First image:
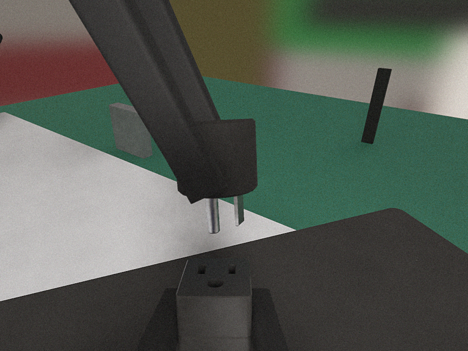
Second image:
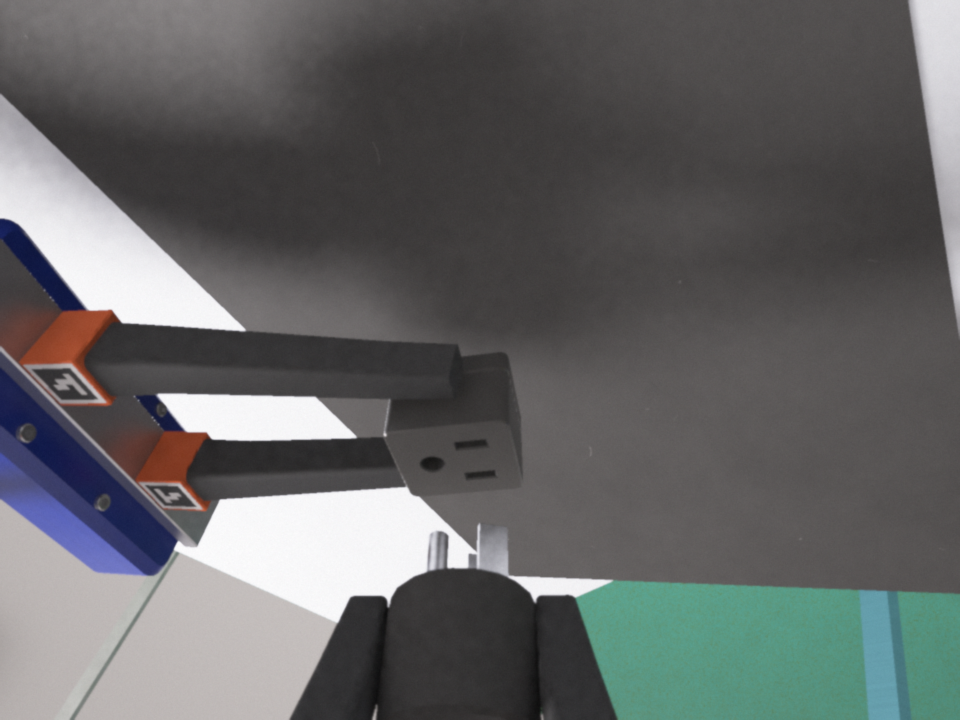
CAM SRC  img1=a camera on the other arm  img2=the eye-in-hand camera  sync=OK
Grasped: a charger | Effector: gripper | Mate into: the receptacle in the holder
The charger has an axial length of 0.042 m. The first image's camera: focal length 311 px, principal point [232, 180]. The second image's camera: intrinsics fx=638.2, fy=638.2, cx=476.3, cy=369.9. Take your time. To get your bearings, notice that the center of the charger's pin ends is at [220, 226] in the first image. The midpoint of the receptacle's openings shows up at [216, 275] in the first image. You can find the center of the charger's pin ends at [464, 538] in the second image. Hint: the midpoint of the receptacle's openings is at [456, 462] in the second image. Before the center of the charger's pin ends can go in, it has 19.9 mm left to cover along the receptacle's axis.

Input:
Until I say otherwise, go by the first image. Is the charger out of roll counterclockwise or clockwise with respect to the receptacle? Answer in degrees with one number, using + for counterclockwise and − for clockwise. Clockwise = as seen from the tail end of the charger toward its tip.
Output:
-22

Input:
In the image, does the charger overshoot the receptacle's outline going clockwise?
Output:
Yes.

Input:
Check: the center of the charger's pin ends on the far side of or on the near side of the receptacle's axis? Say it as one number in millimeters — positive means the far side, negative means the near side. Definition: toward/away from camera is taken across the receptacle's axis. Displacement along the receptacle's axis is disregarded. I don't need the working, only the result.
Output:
2.3

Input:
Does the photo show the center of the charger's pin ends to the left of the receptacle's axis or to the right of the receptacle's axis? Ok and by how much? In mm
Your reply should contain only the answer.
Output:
Right, 2.1 mm

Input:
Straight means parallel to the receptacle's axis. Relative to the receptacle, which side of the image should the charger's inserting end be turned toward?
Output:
Left

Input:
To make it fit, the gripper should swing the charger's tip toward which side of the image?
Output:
Left
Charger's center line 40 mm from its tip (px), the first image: [214, 125]
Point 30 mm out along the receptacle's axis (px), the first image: [214, 204]
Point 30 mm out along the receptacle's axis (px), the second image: [450, 576]
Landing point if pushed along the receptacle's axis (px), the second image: [467, 466]
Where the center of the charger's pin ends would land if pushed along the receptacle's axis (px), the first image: [221, 272]

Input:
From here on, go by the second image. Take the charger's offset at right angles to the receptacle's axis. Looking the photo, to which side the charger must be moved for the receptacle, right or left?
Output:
Left

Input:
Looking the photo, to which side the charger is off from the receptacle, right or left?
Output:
Right
